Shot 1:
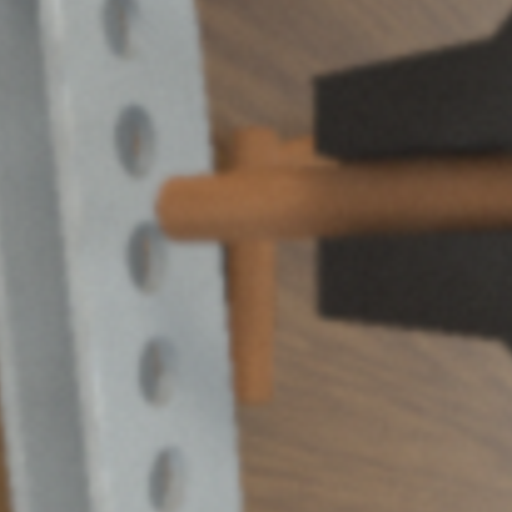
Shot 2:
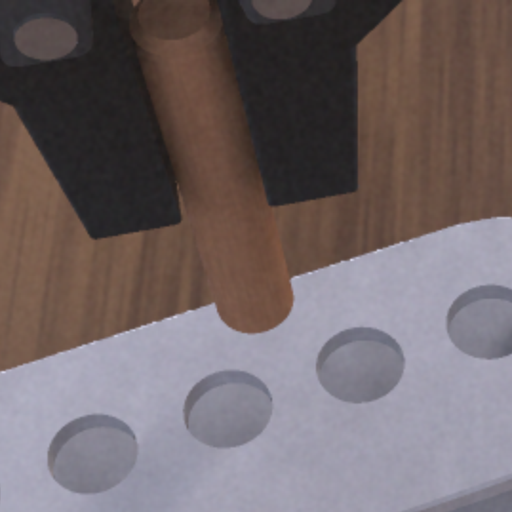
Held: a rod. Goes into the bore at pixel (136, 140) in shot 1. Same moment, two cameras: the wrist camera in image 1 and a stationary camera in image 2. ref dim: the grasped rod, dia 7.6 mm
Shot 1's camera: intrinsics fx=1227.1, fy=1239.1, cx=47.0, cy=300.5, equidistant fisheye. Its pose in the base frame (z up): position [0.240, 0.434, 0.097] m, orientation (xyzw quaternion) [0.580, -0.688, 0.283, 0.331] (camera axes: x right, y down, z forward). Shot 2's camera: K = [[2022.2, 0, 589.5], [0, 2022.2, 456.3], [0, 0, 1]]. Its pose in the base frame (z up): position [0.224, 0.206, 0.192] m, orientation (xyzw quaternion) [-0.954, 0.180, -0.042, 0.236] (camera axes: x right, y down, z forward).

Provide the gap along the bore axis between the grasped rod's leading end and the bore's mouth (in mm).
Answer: 7.4 mm

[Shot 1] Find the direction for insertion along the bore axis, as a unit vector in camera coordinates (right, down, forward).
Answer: [-0.78, 0.00, 0.62]

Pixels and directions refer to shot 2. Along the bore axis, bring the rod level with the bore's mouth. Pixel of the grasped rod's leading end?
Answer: (267, 344)

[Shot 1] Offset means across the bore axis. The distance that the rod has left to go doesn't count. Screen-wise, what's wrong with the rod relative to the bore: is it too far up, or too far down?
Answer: It's too far down on the screen.

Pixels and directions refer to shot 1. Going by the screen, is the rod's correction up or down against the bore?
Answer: The correction is up on the screen.

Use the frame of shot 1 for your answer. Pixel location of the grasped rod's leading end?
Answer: (169, 210)

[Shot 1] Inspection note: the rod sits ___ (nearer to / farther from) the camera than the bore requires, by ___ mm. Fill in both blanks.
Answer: Nearer to, 5.4 mm

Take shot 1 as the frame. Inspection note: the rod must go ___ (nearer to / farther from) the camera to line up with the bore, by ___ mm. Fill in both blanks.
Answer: Farther from, 5.4 mm

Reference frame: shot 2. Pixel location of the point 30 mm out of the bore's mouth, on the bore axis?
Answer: (324, 192)

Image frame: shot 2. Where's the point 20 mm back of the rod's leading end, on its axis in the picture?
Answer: (222, 184)

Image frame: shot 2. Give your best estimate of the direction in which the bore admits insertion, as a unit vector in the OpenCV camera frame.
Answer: [0.00, 0.47, 0.88]

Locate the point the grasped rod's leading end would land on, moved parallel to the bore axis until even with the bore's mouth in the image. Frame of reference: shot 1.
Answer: (116, 213)

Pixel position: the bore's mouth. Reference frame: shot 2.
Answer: (360, 364)

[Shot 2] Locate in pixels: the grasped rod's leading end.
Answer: (256, 306)

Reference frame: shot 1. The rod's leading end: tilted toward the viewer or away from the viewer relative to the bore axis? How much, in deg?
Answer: away, 1.1°

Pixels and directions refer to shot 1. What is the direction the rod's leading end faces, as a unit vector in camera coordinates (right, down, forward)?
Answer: [-0.77, 0.00, 0.64]

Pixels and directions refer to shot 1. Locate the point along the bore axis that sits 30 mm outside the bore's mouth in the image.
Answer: (366, 120)

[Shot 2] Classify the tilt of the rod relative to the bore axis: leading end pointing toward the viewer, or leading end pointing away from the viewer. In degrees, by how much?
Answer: toward, 1.1°
